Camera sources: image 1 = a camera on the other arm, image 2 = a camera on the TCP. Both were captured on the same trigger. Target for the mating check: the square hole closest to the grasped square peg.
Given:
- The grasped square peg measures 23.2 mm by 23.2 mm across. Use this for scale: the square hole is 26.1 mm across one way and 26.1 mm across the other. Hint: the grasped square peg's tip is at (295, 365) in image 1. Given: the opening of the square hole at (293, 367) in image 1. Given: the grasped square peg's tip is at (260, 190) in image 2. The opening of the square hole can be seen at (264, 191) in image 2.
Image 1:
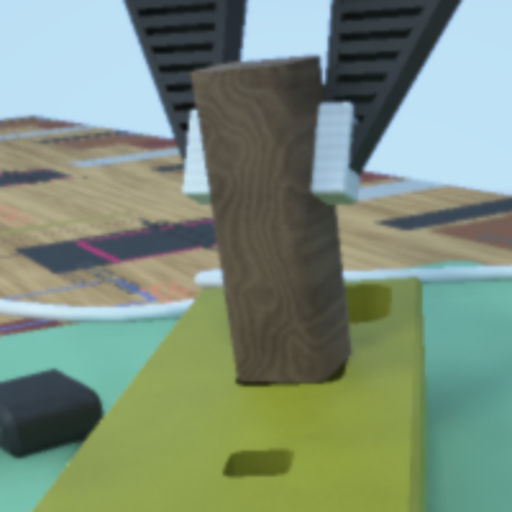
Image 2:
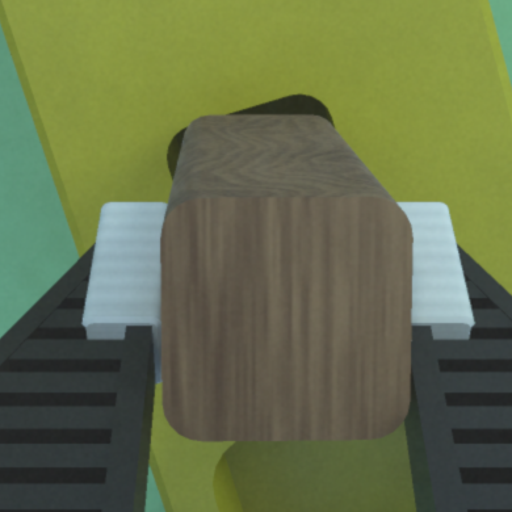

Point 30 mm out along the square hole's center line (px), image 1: (281, 244)
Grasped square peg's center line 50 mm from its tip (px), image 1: (268, 154)
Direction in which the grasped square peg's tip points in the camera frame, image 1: [0.11, 0.91, 0.41]
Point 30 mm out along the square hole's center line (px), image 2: (268, 239)
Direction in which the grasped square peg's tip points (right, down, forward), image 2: [-0.03, -0.14, 0.99]
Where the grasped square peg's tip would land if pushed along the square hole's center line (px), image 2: (260, 189)
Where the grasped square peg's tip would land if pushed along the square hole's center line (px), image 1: (295, 368)

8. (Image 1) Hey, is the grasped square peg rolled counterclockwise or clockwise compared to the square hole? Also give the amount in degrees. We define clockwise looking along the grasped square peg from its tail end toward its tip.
Clockwise, 17°

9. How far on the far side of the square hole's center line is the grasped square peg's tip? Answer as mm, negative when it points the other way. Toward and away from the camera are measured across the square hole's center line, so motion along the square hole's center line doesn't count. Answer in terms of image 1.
-0.5

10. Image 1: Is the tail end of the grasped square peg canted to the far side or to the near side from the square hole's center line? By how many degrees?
Near side, 1°

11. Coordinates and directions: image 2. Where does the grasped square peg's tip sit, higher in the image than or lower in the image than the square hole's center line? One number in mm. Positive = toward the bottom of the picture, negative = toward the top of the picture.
-0.2

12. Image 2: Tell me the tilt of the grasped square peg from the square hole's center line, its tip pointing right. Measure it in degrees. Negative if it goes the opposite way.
-1

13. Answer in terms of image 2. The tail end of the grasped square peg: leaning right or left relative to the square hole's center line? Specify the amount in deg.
Right, 1°
